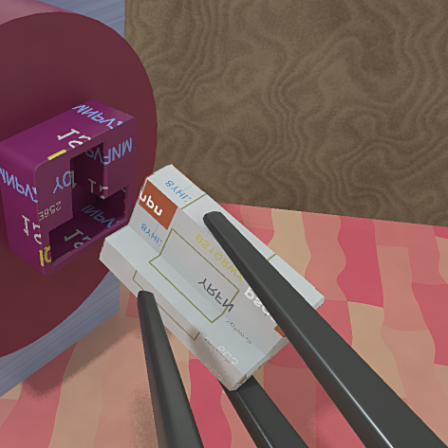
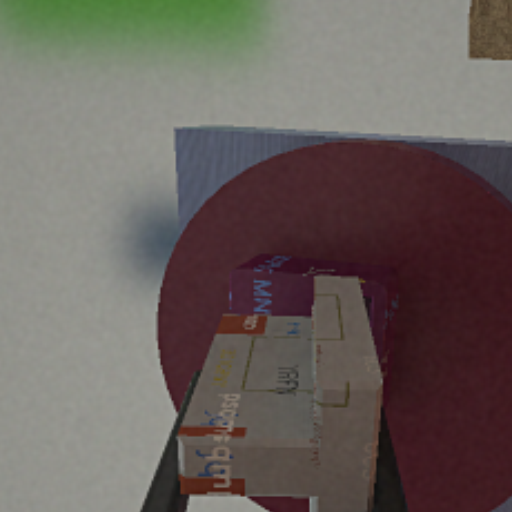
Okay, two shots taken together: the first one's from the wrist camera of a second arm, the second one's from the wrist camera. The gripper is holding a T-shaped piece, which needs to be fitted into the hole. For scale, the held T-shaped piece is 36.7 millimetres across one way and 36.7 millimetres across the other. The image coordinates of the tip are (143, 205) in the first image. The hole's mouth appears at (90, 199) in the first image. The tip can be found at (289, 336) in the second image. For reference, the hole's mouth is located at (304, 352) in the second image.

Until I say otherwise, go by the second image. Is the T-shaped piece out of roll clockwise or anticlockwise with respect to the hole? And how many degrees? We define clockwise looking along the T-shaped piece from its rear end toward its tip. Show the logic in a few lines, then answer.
Across its tip, its midline runs from (228, 334) to (349, 338)
Matched to the hole, that would run from (228, 334) to (349, 337)
So it's rolled about 1° clockwise
Answer: 1° clockwise

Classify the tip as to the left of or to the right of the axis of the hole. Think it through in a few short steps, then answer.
Tip at (289, 336), hole at (304, 352)
Gap along the axis ≈ 16.3 mm
Pushed straight in, it lands at (306, 318)
Its miss has a component of 2.4 px to the right
Scale that way ≈ 3.1 px/mm
Offset = 2.4 / 3.1 = 0.8 mm
Answer: right

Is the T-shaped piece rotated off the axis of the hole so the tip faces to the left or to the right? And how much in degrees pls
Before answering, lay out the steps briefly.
Tip at (289, 336)
50 mm back along its center line: (281, 422)
If it were straight, that would be at (215, 412)
The difference has a component of 63.0 px to the right
At about 4.43 px/mm, that's 63.0 / 4.43 = 14.2 mm
Its rear end leans asin(14.2 / 50) = 16° that way, so its tip points to the left
Answer: 16° left

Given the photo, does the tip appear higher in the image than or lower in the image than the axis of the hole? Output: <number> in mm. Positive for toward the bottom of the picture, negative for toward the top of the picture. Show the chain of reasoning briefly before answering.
Tip at (289, 336), hole at (304, 352)
Gap along the axis ≈ 16.3 mm
Pushed straight in, it lands at (306, 318)
Its miss has a component of 34.0 px toward the top of the picture
Scale that way ≈ 3.04 px/mm
Offset = 34.0 / 3.04 = 11.2 mm
Answer: -11.2

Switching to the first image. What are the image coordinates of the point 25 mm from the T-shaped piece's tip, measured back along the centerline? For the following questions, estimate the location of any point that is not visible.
(192, 250)

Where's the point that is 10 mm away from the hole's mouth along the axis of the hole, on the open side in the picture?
(109, 210)

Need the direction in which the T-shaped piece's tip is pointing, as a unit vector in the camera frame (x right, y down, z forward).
[-0.65, -0.67, 0.35]

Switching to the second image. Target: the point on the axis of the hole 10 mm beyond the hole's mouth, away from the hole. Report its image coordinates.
(294, 364)

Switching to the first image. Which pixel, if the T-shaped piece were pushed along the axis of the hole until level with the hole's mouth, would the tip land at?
(111, 187)
